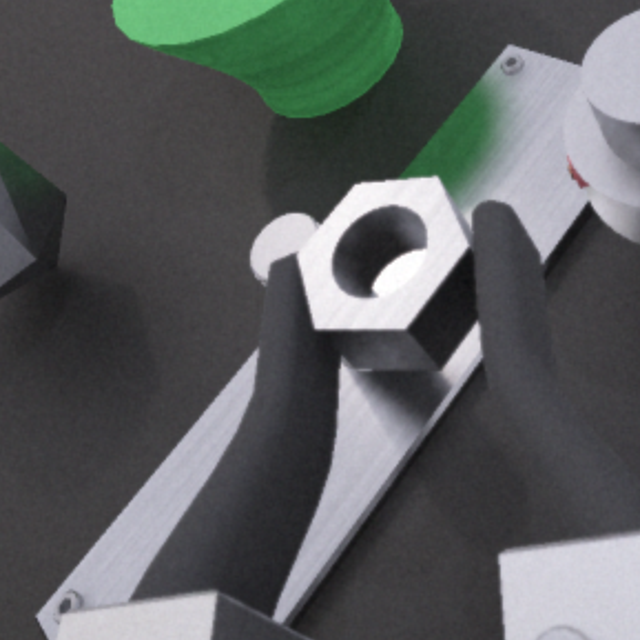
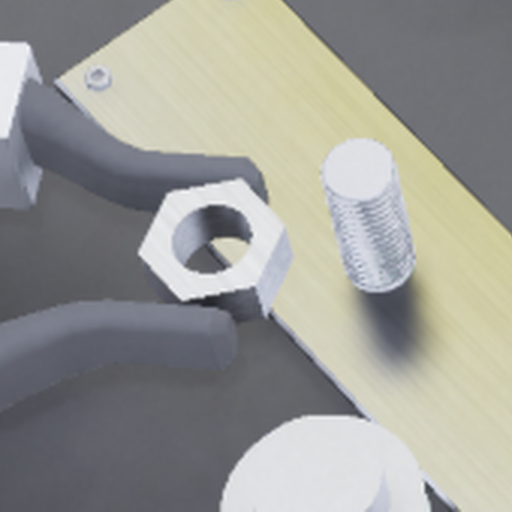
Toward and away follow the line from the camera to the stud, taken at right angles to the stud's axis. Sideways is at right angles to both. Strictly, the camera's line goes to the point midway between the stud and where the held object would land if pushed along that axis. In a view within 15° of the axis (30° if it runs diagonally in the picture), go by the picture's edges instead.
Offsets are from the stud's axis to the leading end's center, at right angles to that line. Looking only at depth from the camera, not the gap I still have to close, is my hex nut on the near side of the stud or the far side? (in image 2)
It's on the near side.

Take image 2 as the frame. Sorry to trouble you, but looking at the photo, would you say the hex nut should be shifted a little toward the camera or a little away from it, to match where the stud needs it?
away

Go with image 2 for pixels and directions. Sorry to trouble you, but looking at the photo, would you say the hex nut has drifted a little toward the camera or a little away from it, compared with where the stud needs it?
toward

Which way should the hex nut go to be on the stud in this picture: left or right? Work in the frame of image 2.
right

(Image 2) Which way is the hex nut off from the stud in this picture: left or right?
left
